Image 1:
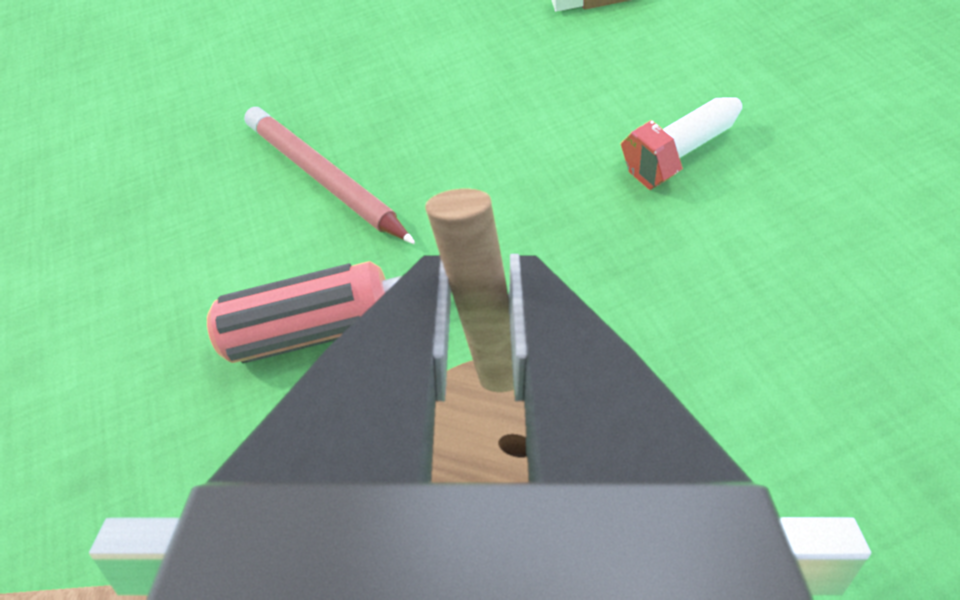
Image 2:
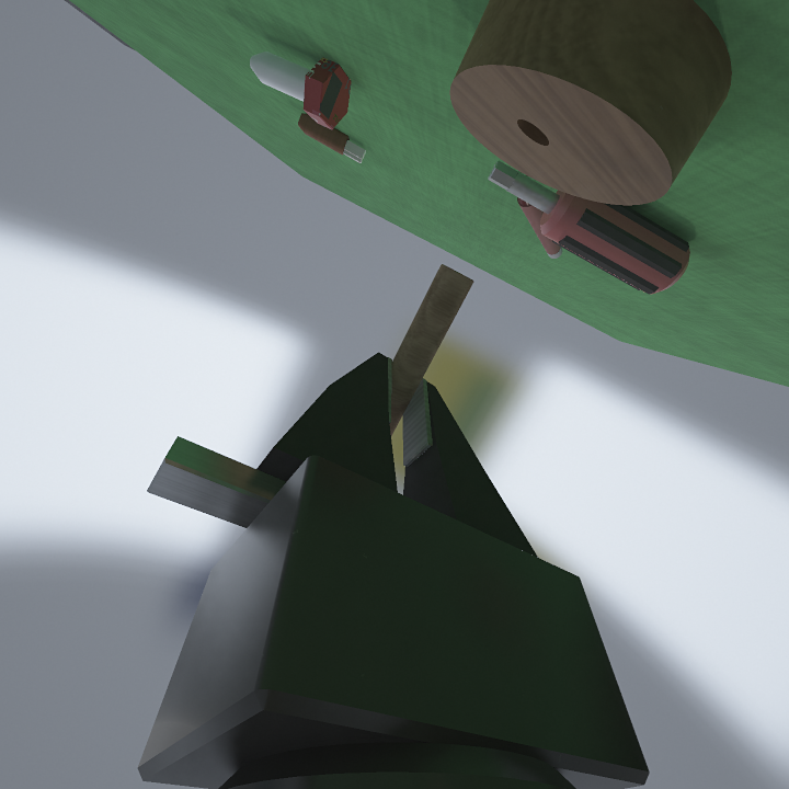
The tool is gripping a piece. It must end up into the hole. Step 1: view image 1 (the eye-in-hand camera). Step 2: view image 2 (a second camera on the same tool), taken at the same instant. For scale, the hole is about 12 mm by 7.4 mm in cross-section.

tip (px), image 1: [502, 380]
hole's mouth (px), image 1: [516, 445]
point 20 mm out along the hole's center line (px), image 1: [510, 420]
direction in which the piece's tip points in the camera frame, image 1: [0.14, 0.55, 0.82]
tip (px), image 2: [458, 272]
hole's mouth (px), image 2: [533, 132]
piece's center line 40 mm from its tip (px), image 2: [399, 386]
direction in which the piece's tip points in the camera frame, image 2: [0.44, -0.85, -0.29]
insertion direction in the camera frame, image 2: [0.45, -0.85, -0.27]
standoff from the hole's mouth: 40.1 mm
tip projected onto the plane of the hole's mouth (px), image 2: [529, 135]
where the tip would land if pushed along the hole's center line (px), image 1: [515, 437]
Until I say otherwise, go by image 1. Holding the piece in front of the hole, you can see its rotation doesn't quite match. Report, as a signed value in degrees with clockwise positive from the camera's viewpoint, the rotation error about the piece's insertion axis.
-18 degrees
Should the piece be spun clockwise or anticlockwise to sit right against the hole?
clockwise
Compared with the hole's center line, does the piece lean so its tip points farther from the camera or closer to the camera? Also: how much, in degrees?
closer, 1°
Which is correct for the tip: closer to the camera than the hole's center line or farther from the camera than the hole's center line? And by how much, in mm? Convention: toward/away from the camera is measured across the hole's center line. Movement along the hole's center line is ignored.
farther, 2.7 mm
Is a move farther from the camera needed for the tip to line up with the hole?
no
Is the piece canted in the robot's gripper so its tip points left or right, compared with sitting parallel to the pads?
right
